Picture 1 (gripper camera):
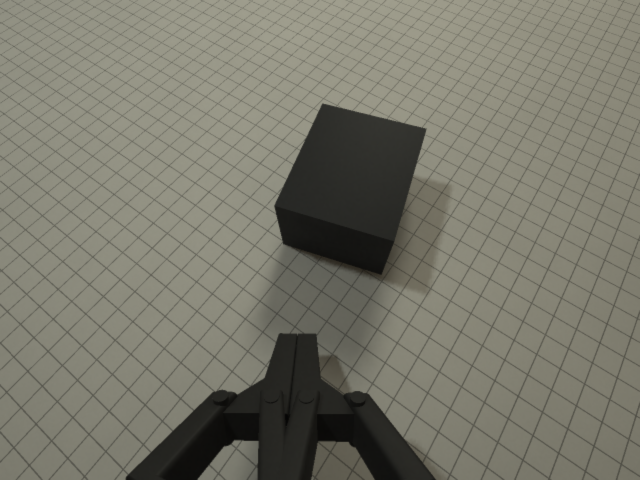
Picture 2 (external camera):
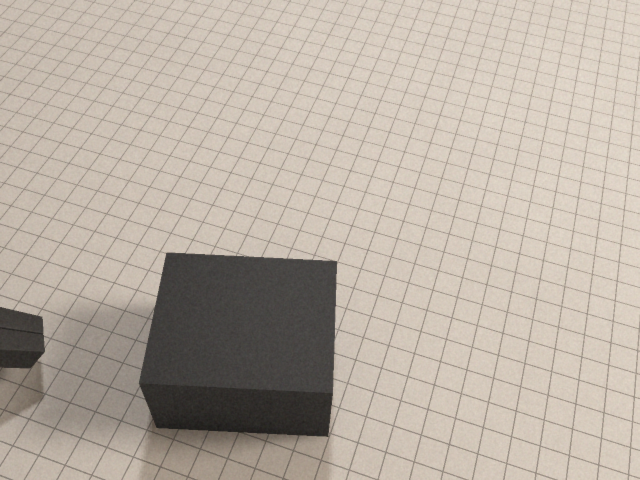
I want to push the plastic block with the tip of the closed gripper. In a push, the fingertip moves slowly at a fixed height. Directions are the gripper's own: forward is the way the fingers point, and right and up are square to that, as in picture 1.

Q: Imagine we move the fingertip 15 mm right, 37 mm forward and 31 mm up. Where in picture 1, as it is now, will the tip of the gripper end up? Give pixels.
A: (336, 234)

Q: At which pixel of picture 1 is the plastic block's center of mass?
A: (351, 188)

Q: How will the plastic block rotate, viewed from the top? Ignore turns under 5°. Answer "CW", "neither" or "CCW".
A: neither

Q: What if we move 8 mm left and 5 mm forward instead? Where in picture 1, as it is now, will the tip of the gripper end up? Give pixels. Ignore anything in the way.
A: (279, 337)

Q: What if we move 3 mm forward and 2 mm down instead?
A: (298, 344)

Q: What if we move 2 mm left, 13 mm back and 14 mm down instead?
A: (291, 398)
